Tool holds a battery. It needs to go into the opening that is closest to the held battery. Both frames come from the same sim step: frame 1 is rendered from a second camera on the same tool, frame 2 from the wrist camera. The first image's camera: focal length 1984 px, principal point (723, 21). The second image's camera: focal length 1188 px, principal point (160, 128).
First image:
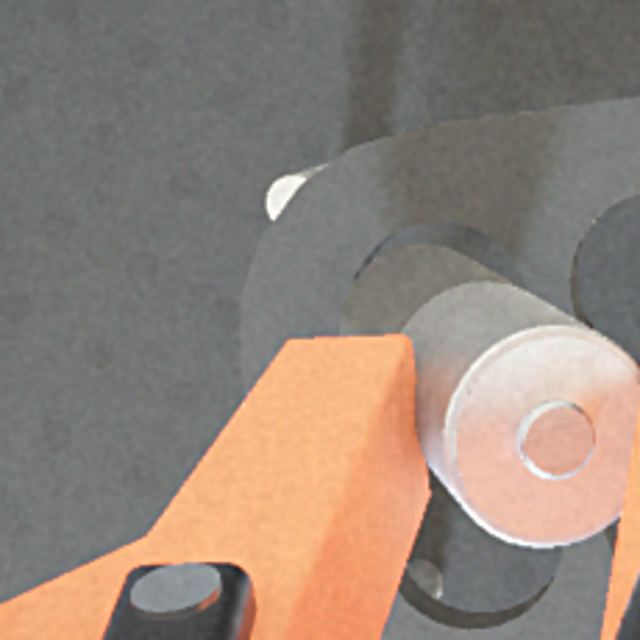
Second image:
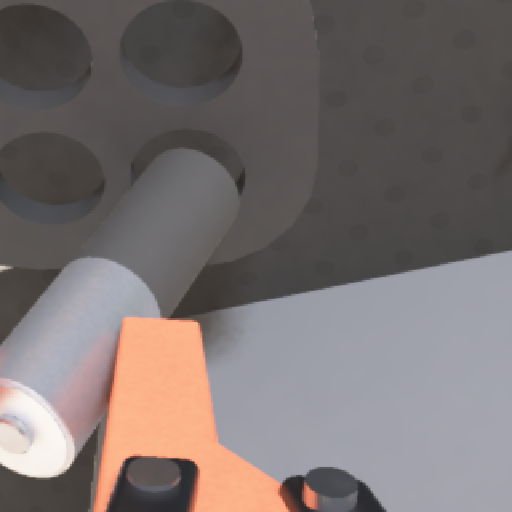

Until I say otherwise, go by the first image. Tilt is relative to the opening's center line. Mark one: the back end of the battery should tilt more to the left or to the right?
left
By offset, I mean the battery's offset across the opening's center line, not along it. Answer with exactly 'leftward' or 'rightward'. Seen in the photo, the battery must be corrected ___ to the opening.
rightward
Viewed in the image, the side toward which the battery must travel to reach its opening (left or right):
Right
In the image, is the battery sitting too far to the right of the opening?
No
